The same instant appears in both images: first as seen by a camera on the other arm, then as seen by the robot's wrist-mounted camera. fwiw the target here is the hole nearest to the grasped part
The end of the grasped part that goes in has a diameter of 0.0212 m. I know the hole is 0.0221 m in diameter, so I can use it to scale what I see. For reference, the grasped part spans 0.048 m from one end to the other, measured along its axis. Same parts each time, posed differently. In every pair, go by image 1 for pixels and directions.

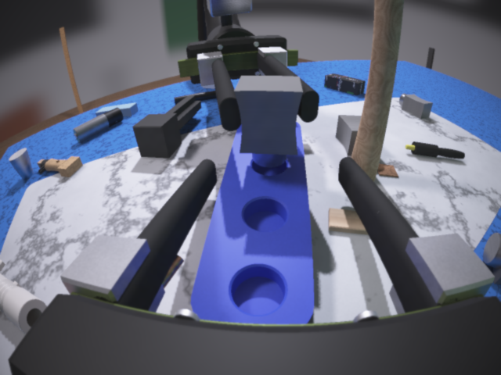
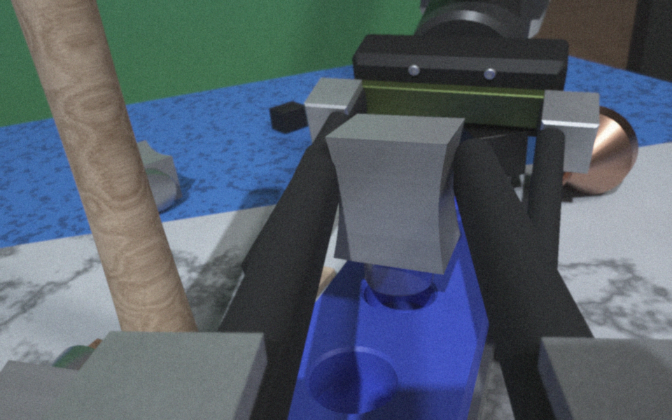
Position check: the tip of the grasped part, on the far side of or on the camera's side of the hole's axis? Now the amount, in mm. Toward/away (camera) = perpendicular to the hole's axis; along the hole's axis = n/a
0.0 mm
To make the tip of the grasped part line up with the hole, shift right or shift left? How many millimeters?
0.0 mm

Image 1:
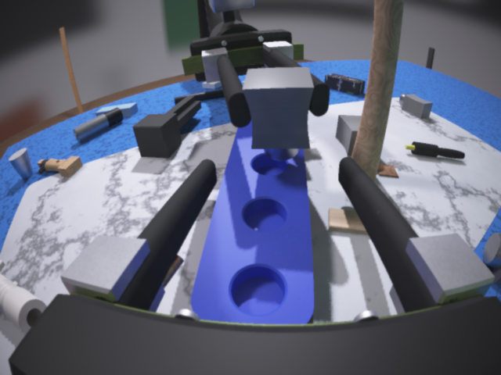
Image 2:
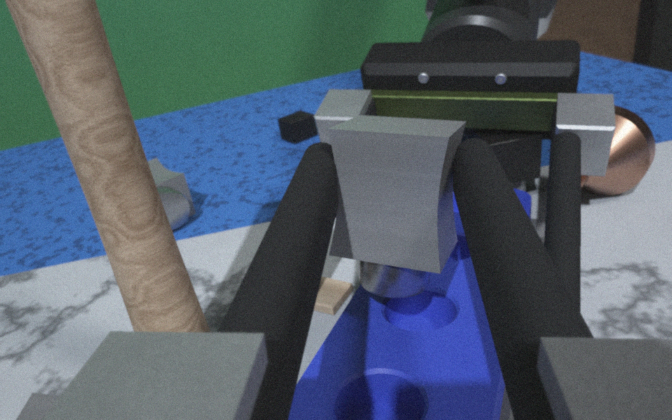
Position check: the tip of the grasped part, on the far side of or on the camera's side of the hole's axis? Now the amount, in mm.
1.9 mm to the far side
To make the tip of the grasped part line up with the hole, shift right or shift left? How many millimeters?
7.1 mm left

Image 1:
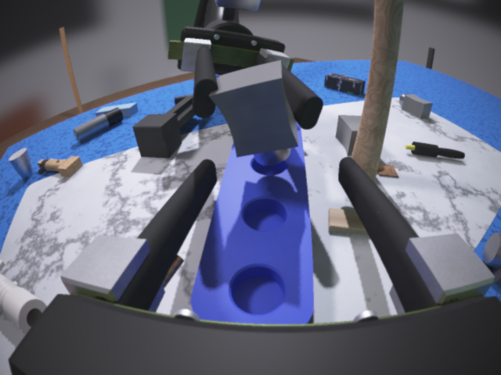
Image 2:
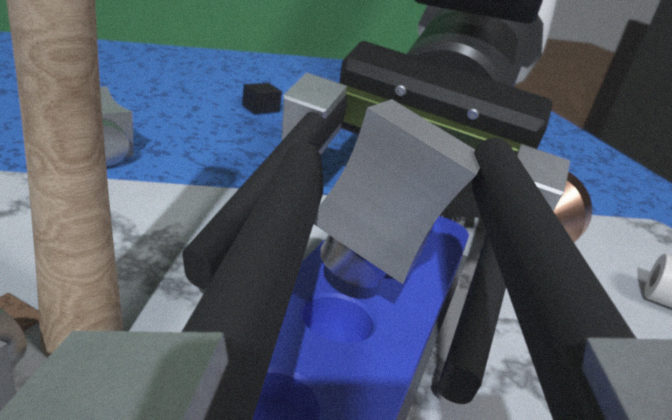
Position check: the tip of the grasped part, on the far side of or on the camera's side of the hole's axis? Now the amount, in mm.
8.2 mm to the camera's side
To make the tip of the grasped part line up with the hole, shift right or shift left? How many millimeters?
2.0 mm left

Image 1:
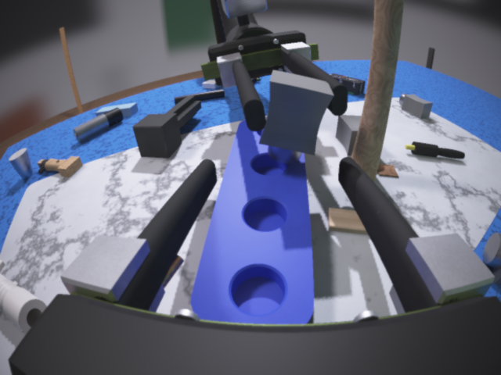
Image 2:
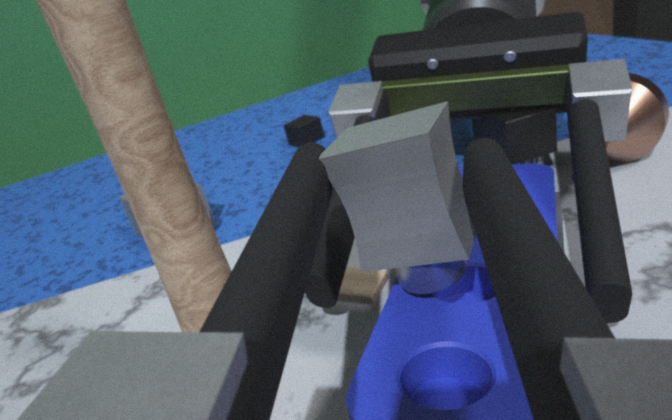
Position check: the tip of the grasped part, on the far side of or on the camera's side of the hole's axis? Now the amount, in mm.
3.6 mm to the far side
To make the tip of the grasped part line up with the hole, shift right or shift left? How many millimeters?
8.8 mm left

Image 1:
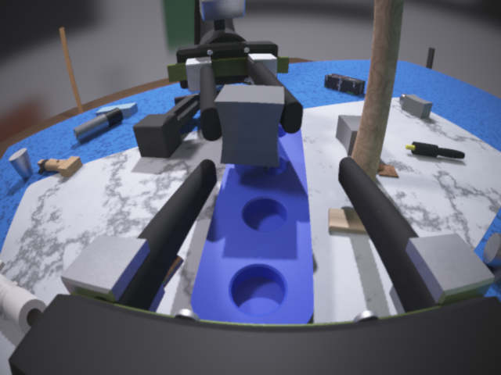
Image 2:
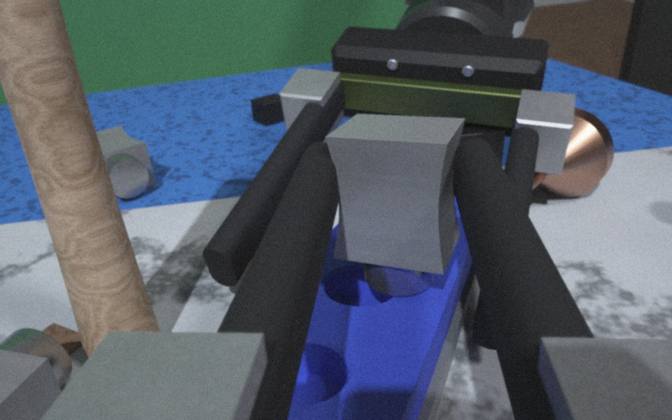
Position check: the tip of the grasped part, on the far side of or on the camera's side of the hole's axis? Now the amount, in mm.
5.3 mm to the camera's side
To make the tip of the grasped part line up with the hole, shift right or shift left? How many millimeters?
11.0 mm right
